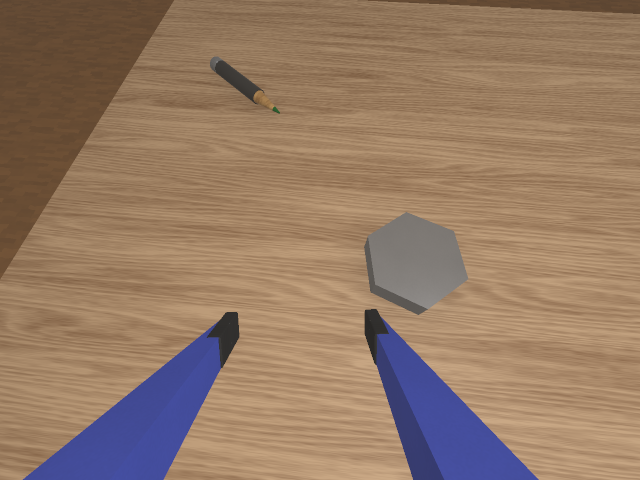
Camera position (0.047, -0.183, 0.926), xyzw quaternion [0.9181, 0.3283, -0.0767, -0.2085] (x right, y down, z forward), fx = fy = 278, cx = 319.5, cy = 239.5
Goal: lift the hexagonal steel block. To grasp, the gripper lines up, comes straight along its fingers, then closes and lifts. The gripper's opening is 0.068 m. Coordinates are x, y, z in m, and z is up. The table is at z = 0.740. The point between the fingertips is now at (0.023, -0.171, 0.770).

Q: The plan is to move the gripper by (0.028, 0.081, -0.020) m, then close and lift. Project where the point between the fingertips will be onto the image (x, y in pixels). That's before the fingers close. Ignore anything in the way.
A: (413, 260)

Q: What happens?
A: It's held firmly, and lifts cleanly.
